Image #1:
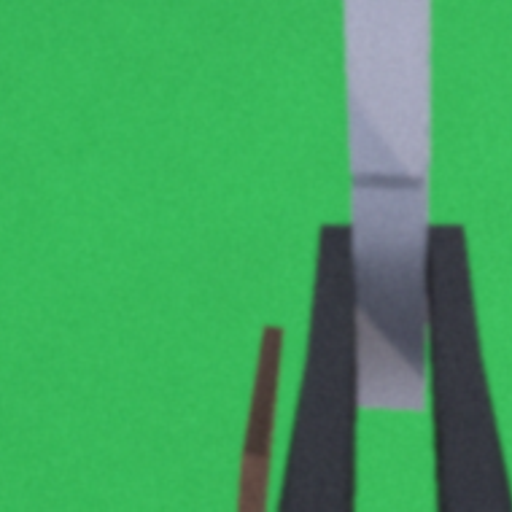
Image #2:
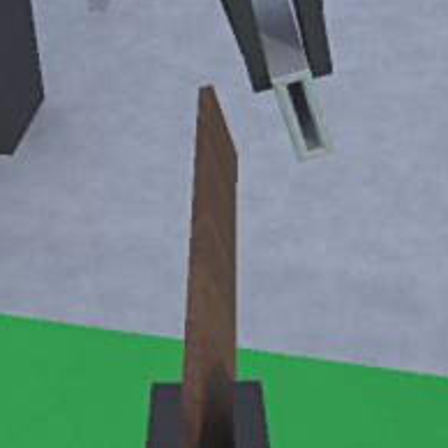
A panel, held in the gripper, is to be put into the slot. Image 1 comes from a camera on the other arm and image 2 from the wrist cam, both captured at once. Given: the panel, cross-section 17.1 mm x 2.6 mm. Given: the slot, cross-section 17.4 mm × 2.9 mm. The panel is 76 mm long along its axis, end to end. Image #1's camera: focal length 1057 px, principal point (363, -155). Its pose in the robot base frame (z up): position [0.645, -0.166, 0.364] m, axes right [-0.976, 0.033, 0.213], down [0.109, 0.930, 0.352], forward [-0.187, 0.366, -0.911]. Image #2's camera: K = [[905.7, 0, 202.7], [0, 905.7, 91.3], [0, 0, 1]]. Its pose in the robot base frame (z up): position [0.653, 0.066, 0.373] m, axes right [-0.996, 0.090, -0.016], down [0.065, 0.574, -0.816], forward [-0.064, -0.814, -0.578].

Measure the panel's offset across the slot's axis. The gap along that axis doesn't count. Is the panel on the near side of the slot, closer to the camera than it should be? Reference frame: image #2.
Yes
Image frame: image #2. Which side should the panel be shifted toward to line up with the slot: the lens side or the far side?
the far side
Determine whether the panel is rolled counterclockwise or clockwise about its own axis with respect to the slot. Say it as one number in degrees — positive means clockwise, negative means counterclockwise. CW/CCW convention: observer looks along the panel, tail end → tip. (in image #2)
1
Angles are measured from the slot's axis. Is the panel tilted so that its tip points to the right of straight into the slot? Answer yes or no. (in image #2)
yes
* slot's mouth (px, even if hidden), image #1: (396, 329)
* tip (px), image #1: (264, 385)
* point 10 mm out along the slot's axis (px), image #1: (397, 388)
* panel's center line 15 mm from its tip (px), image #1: (256, 473)
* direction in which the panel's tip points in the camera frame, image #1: [0.10, -0.91, -0.40]
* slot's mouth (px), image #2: (304, 119)
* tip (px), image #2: (218, 120)
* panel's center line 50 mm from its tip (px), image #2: (211, 358)
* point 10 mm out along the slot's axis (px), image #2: (314, 155)
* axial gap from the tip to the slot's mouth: 2 mm
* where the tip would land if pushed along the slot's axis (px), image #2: (217, 114)
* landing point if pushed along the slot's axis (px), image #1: (263, 375)
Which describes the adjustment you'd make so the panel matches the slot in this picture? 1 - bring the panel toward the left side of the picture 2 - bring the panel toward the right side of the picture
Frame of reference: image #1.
2
